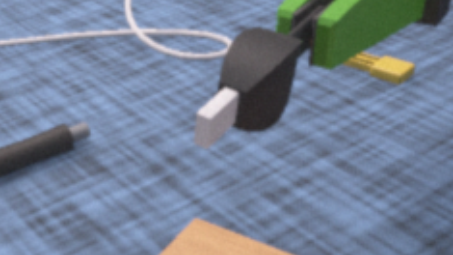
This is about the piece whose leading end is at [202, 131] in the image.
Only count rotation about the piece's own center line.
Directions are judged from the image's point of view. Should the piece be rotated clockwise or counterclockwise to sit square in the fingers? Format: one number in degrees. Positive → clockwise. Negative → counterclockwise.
-7.5

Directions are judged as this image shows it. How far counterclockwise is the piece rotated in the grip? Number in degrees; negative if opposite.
-7.5

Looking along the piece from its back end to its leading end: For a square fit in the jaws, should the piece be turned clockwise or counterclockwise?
Clockwise

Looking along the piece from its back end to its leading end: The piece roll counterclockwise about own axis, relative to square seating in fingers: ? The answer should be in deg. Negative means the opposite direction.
+7.5
